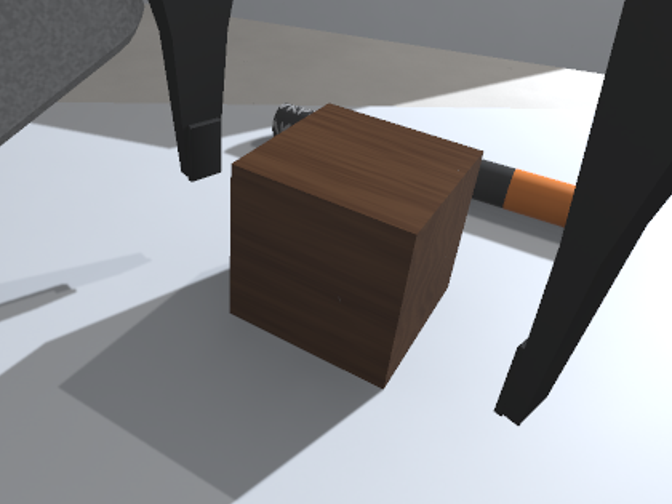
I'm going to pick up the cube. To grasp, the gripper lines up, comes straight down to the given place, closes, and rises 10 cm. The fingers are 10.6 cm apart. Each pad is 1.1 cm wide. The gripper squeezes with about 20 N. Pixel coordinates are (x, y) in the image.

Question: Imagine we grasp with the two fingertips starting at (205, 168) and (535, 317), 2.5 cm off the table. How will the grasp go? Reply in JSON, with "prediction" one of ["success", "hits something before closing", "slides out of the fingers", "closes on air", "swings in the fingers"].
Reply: {"prediction": "success"}
